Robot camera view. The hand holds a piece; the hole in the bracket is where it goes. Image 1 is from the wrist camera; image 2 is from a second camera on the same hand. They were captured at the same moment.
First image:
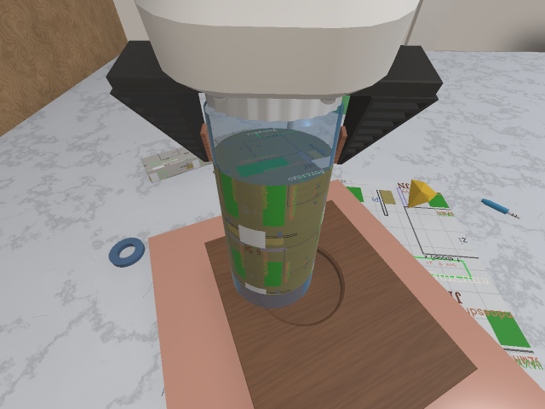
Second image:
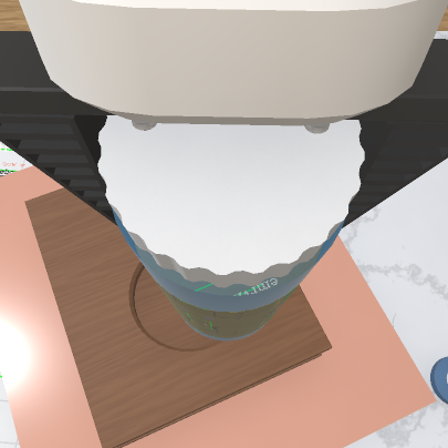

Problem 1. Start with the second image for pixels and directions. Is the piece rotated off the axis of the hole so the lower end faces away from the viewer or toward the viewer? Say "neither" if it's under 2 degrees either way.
away
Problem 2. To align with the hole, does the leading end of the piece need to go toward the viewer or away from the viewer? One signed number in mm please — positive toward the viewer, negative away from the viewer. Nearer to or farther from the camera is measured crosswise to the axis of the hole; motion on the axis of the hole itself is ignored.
-4.2
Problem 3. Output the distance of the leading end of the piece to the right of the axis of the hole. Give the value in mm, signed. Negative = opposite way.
22.7
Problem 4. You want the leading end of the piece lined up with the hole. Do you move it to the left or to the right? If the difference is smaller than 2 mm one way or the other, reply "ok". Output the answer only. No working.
left
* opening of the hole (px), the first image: (299, 277)
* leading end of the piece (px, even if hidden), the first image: (271, 271)
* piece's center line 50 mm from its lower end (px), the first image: (272, 229)
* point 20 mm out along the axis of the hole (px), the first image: (301, 266)
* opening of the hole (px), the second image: (189, 291)
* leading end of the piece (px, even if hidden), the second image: (226, 288)
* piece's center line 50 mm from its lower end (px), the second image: (227, 265)
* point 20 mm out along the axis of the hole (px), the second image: (186, 279)
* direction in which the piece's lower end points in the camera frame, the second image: [-0.01, 0.20, 0.98]
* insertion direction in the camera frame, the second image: [-0.01, 0.32, 0.95]
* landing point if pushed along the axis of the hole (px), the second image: (226, 292)
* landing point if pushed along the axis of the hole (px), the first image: (271, 276)
